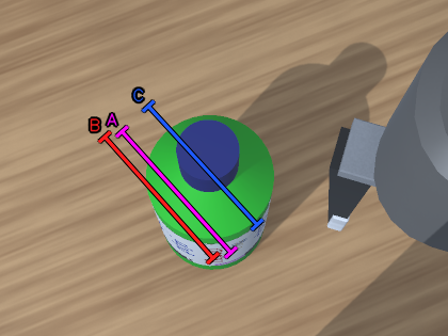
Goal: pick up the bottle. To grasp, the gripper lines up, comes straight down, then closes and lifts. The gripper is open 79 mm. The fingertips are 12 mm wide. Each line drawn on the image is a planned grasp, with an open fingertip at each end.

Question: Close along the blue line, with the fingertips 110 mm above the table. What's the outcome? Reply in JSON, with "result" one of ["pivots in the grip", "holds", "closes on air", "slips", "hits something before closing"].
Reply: {"result": "holds"}
